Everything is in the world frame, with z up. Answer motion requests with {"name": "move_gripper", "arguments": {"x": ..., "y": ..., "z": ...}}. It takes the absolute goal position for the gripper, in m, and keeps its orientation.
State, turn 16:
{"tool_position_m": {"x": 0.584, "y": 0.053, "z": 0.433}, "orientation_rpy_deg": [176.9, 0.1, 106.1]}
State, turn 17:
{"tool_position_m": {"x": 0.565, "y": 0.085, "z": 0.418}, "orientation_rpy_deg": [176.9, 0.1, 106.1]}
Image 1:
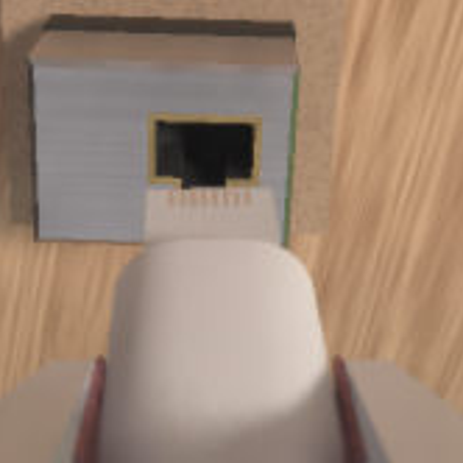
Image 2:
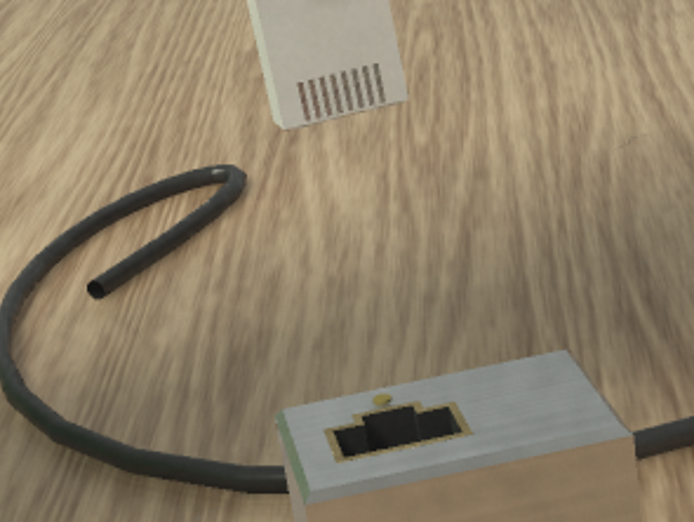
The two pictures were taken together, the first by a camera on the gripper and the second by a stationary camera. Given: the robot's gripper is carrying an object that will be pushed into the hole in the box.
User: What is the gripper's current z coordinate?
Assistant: 0.418
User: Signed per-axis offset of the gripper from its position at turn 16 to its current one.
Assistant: {"x": -0.019, "y": 0.032, "z": -0.015}
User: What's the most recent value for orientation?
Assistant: [176.9, 0.1, 106.1]
